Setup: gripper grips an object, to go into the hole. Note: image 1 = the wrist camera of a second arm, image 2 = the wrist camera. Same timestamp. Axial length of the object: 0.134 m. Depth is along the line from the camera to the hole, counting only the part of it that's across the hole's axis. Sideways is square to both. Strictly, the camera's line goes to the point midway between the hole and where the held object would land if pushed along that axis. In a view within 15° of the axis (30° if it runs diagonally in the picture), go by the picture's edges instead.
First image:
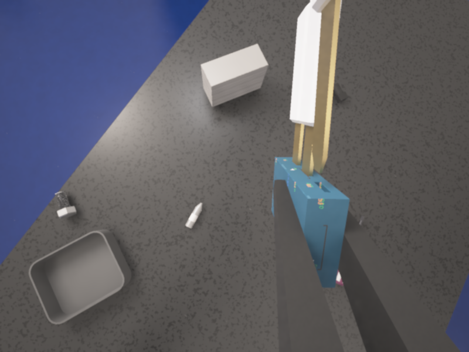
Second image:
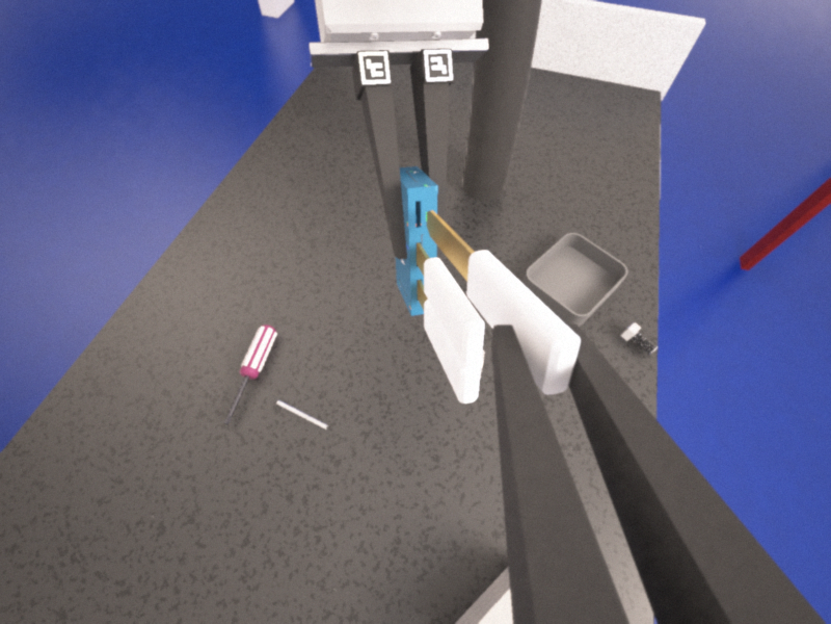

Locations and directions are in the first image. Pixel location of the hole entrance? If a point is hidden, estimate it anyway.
[322, 186]

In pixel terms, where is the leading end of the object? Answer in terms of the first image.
[317, 171]

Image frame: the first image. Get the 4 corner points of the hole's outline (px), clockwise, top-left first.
[313, 181], [319, 181], [331, 192], [325, 191]

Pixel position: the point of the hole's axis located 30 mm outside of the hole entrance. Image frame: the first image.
[330, 123]

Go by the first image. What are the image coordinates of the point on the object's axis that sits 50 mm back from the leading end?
[326, 55]

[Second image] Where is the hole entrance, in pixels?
[418, 214]

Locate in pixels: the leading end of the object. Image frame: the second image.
[426, 218]

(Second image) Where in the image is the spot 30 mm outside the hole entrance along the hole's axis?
[432, 234]

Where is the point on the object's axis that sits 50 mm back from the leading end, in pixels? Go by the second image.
[460, 255]

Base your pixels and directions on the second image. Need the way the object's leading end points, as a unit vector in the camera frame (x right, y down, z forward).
[-0.29, -0.53, 0.80]

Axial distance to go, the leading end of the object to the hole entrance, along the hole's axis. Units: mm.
7.7 mm

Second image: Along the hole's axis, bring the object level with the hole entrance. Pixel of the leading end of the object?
[423, 213]

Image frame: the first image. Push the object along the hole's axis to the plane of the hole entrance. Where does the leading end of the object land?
[315, 186]

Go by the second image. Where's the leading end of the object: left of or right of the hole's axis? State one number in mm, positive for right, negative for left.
3.1

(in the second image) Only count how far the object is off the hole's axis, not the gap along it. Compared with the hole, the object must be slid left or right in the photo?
Left

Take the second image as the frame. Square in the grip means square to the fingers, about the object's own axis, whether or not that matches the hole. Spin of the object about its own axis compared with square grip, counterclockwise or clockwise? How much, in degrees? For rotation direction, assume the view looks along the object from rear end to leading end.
0°

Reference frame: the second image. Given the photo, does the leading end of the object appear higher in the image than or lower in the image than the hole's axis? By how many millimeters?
Higher, 0.3 mm

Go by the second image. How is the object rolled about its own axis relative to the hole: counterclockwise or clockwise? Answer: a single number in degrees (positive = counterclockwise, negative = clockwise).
0

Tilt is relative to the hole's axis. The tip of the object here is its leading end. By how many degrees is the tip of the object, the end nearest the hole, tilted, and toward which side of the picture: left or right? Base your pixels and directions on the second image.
2° to the left

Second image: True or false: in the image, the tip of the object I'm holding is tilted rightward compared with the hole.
False

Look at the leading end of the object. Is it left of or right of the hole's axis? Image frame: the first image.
Left
